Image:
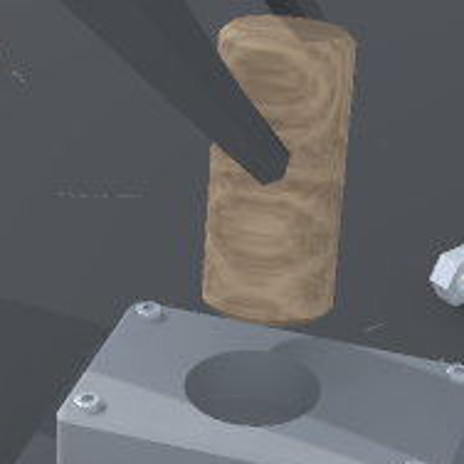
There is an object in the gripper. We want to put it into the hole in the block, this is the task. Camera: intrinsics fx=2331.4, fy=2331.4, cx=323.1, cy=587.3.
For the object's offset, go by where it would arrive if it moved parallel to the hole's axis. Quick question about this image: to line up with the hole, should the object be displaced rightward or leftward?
It should be displaced leftward.
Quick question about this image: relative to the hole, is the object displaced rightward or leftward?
It's displaced rightward.
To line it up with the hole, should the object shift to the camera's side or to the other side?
the camera's side
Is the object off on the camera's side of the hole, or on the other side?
the other side
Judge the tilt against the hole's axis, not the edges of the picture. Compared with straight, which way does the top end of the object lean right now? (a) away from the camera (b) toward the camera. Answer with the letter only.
a
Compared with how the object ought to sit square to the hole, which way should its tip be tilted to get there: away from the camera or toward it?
Away from the camera
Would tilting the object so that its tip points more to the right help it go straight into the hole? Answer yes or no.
yes
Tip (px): (266, 307)
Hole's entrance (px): (252, 387)
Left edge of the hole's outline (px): (184, 384)
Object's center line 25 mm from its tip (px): (275, 190)
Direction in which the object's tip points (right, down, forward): [-0.08, 0.90, 0.42]
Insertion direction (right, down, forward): [-0.06, 0.78, 0.62]
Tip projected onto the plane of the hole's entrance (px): (264, 348)
